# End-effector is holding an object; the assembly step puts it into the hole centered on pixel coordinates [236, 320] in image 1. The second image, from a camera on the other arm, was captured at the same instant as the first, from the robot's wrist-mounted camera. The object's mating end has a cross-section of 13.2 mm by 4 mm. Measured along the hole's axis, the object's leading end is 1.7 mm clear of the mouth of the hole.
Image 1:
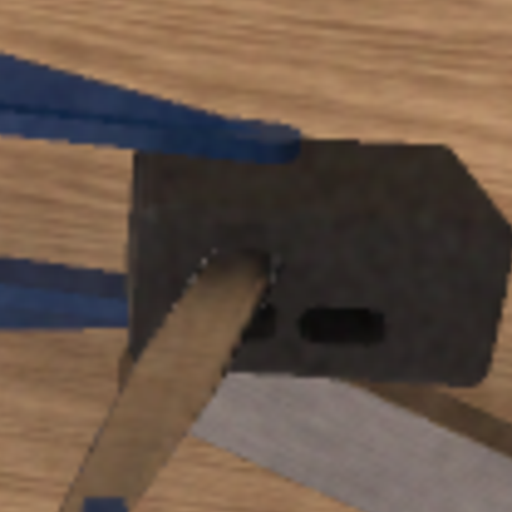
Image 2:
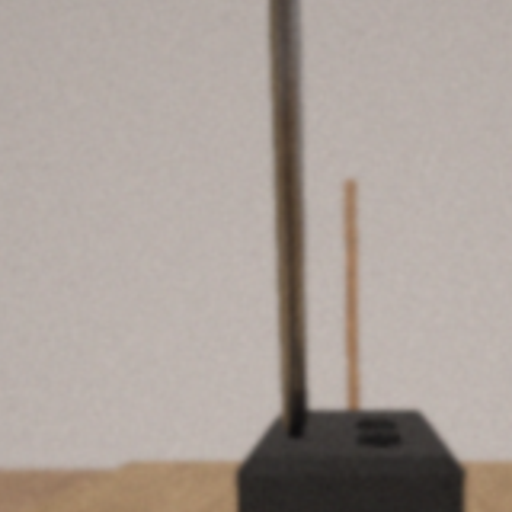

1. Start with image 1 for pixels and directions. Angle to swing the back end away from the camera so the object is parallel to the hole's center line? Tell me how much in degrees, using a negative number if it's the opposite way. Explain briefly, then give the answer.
Leading end at (249, 255)
50 mm back along its center line: (178, 371)
If it were straight, that would be at (282, 382)
The difference has a component of 27.3 px closer to the camera
At about 6.28 px/mm, that's 27.3 / 6.28 = 4.3 mm
Its back end leans asin(4.3 / 50) = 5° that way, so its leading end points farther from the camera
Final answer: 5
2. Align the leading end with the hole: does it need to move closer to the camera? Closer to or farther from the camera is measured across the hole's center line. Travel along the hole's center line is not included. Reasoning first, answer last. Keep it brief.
Image 1: leading end at (249, 255), hole at (236, 320)
Image 2: leading end at (295, 428), hole at (379, 439)
Let g be the gap along the axis, d the offset away from image 1's camera, and s the offset to the right in image 1
s ≈ 4.7 mm
In image 1 it looks -10.5 mm out along the axis: 0.41 g + 0.91 d - 0.02 s = -10.5
In image 2 it looks 1.7 mm out along the axis: 0.99 g + 0.05 d + 0.13 s = 1.7
Solving: g = 1.7 mm, d = -12.2 mm
Final answer: No
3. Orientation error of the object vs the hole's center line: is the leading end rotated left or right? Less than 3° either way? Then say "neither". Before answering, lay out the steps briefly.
Leading end at (249, 255)
50 mm back along its center line: (178, 371)
If it were straight, that would be at (282, 382)
The difference has a component of 98.7 px left
At about 7.06 px/mm, that's 98.7 / 7.06 = 14.0 mm
Its back end leans asin(14.0 / 50) = 16° that way, so its leading end points right
Final answer: Right
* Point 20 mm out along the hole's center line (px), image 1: (246, 368)
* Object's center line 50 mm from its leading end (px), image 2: (286, 69)
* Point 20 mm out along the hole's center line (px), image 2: (380, 307)
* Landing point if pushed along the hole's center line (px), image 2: (295, 439)
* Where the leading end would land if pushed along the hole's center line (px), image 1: (248, 252)
